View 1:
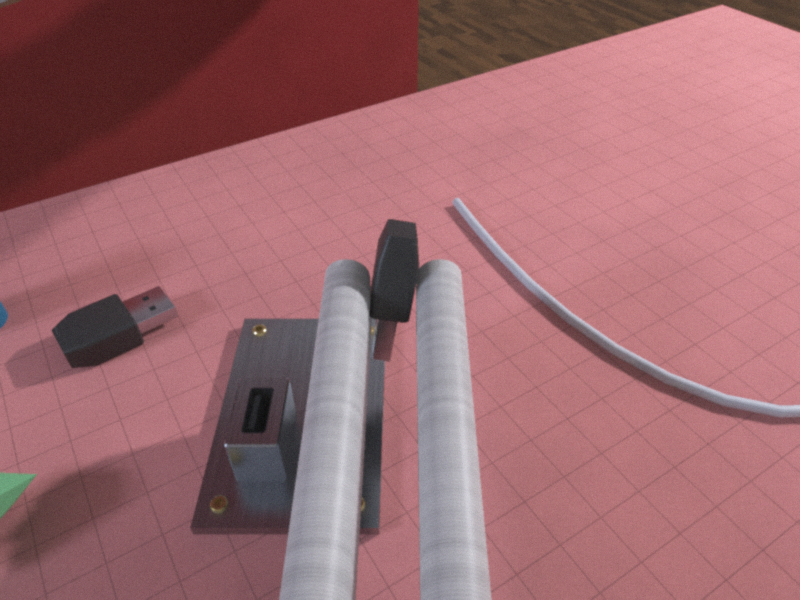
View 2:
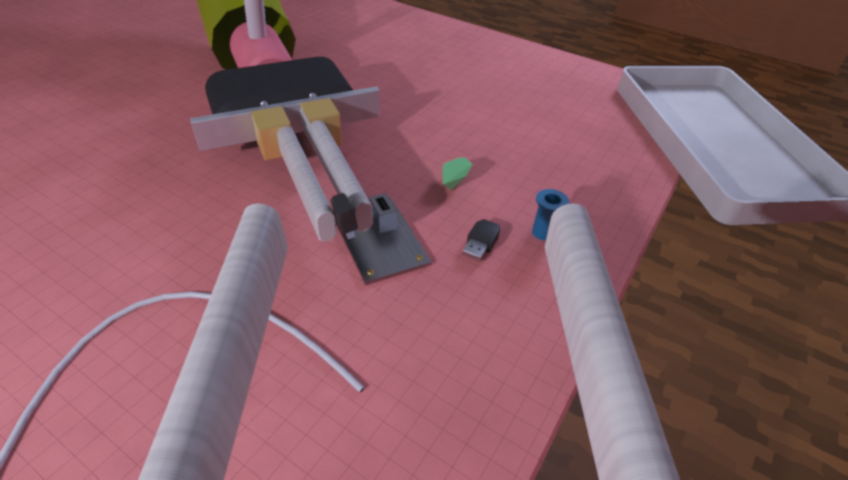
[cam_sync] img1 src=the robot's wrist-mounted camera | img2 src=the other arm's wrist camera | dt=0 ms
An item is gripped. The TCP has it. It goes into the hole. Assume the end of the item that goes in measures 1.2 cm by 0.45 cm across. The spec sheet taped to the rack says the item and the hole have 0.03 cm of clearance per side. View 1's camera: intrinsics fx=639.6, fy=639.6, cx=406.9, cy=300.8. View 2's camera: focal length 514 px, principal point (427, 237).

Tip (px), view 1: (381, 349)
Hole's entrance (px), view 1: (257, 409)
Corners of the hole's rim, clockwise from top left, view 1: (251, 388), (273, 388), (264, 432), (241, 432)
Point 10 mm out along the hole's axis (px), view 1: (250, 382)
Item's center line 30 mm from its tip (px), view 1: (400, 237)
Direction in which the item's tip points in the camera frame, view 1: [-0.17, 0.89, 0.42]
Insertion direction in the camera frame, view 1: [0.00, 0.72, 0.69]
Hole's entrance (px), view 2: (382, 203)
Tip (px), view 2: (348, 229)
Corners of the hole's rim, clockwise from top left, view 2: (375, 198), (382, 196), (390, 208), (382, 210)
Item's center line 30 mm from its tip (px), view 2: (341, 205)
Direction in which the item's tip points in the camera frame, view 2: [-0.03, 0.43, 0.90]
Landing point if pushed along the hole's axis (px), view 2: (348, 232)
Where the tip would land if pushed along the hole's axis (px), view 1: (381, 355)
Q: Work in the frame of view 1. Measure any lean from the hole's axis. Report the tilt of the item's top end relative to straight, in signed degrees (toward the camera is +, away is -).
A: -16°
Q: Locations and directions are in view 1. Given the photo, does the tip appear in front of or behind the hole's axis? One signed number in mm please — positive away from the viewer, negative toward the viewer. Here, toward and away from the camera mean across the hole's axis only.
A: 10.8
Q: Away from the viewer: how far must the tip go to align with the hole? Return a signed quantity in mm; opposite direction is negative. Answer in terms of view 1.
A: -10.8
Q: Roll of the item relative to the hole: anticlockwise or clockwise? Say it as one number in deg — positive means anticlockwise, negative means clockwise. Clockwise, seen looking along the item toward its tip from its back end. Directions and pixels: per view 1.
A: 0
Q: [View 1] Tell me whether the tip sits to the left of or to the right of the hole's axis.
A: Right
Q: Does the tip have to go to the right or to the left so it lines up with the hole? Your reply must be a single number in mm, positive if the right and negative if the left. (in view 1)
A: -31.3
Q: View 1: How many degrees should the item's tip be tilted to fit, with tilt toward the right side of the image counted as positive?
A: 13°
